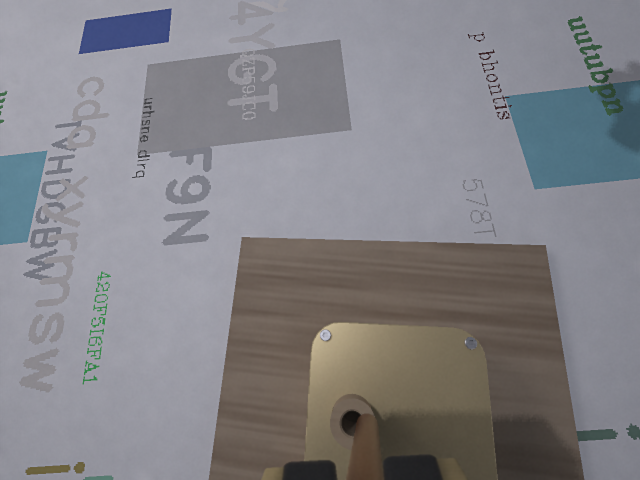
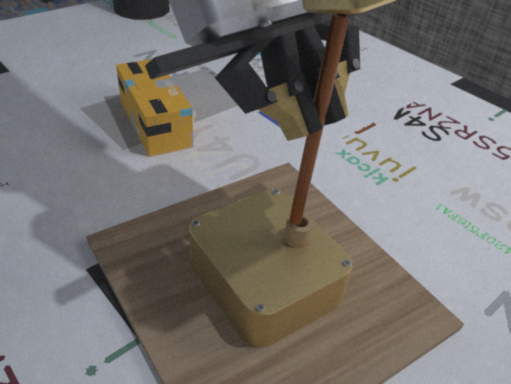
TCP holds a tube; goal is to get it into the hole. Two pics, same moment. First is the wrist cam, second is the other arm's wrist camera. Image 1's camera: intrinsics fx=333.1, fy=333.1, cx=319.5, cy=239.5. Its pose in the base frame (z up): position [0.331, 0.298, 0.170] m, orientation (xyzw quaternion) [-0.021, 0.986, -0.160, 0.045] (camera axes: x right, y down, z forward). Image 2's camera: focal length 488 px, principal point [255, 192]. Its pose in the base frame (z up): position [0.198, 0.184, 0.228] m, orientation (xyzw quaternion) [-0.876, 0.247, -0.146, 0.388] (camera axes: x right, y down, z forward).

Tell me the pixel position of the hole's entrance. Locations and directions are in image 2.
[300, 221]
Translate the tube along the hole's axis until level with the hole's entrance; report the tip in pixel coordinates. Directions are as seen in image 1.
[366, 423]
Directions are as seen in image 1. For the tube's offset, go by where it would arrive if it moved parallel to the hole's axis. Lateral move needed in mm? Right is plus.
-4.6 mm
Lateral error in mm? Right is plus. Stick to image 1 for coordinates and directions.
4.6 mm
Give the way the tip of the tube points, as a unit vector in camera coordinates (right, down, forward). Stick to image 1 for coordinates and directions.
[0.14, 0.32, 0.94]
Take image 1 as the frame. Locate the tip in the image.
[367, 425]
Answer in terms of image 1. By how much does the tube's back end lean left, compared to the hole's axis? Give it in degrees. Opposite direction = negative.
3
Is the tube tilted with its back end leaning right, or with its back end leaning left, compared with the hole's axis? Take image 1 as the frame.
left
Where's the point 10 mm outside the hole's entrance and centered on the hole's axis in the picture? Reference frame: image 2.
[303, 207]
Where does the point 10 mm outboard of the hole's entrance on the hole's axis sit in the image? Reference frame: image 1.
[353, 430]
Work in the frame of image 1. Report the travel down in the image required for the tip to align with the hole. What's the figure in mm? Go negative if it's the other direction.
0.2
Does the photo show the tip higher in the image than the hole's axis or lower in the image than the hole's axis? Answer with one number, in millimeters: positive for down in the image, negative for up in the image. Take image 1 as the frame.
-0.2
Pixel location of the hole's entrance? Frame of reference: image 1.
[352, 423]
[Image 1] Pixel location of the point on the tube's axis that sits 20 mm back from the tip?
[366, 441]
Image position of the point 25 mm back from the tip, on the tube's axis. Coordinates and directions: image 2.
[303, 182]
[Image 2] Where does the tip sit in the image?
[295, 220]
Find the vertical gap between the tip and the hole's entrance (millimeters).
3.4
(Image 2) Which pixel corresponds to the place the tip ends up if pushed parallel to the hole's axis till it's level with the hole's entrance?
[294, 225]
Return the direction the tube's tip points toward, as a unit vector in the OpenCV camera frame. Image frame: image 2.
[-0.11, 0.77, 0.63]
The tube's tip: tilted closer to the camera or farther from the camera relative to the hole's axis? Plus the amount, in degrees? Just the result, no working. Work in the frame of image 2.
3° closer
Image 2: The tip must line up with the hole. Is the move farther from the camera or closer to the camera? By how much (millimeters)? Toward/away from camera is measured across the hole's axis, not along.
3.5 mm farther
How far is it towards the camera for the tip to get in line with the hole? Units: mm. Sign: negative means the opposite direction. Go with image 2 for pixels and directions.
-3.5
